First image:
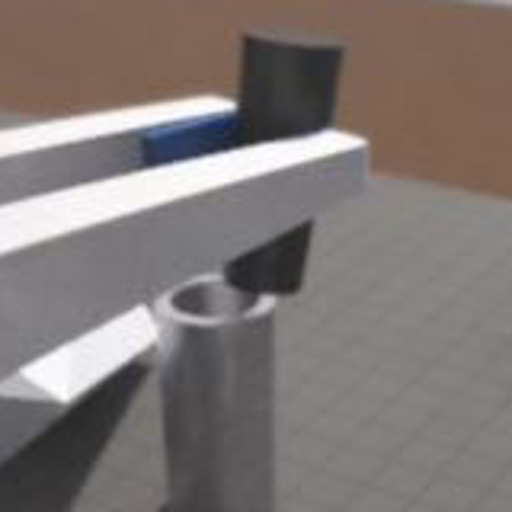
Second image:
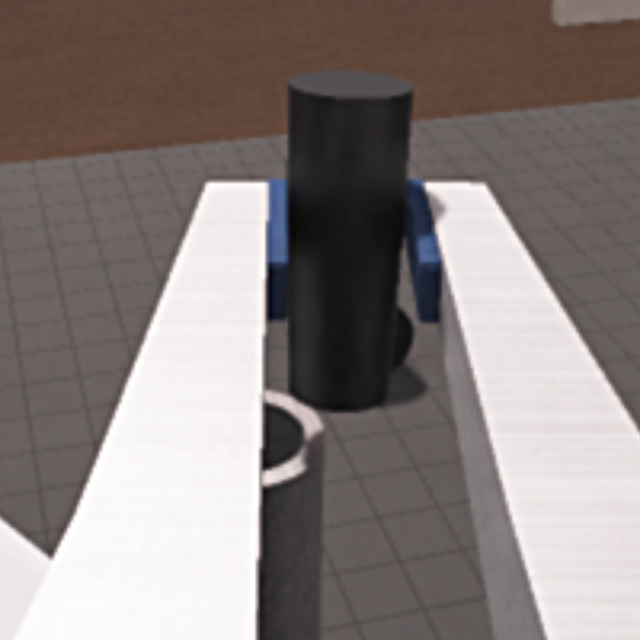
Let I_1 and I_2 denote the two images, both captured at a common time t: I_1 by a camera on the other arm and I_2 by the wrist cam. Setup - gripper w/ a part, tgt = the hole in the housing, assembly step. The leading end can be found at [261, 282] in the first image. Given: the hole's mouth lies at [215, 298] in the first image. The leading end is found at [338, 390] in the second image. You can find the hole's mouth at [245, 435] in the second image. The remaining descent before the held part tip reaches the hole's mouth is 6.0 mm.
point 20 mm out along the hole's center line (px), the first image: [210, 174]
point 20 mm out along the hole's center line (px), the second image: [245, 280]
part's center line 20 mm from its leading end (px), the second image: [345, 220]
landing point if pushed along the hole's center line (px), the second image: [337, 435]
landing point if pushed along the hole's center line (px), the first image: [262, 320]
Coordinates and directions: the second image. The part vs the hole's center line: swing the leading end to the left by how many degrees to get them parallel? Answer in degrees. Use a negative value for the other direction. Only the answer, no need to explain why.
-1.4
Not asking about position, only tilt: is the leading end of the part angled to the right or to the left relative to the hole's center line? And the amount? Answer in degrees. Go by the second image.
1.4° left
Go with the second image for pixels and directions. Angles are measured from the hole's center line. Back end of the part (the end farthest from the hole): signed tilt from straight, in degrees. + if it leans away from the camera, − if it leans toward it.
9.3°
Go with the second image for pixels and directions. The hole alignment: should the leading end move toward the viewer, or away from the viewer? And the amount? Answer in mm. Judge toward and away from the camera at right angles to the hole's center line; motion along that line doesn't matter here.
0 mm
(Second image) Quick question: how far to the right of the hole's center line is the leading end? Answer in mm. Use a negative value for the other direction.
11
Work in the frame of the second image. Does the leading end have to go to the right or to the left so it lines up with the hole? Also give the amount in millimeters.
11 mm left
